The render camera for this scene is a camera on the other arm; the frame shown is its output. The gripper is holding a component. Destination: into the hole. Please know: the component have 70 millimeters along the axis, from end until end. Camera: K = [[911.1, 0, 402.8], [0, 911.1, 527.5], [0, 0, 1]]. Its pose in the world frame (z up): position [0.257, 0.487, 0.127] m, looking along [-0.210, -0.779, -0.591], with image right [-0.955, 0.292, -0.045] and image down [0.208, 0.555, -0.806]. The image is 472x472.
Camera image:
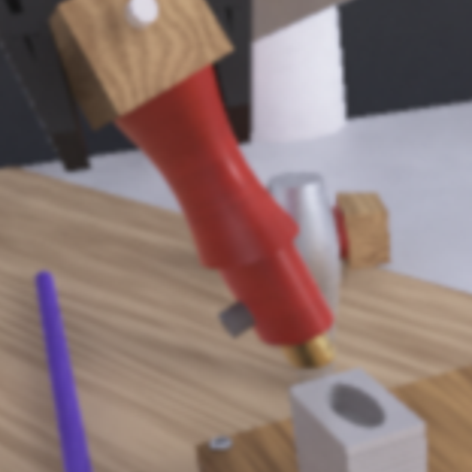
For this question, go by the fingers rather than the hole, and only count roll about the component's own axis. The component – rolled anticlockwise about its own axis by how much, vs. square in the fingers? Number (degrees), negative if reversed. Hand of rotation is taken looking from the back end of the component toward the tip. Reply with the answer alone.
+12
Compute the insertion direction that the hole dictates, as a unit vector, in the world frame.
[0.00, 0.00, -1.00]
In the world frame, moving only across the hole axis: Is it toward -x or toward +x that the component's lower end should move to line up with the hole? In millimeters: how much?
7.1 mm -x
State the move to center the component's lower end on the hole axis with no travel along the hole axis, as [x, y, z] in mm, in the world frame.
[-7.1, 2.4, 0.0]
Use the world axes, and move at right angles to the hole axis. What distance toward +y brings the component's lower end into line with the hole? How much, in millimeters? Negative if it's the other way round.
+2.4
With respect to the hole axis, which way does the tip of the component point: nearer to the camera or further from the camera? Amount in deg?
6° nearer
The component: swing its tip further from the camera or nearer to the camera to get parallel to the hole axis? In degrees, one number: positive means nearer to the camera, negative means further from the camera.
-6
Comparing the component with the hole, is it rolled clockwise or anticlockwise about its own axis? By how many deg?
2° anticlockwise
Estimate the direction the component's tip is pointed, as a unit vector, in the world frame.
[-0.37, 0.17, -0.91]
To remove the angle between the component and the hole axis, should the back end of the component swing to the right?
yes
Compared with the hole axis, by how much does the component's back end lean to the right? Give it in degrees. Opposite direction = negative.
-23
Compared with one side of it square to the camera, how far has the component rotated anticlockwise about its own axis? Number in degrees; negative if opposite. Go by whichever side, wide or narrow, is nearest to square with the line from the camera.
+14
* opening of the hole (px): (353, 404)
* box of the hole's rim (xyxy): [323, 383, 385, 427]
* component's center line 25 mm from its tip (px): (246, 243)
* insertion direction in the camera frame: [0.05, 0.81, 0.59]
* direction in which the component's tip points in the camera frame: [0.44, 0.76, 0.48]
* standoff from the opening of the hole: 11.0 mm
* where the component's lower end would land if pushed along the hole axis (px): (317, 405)
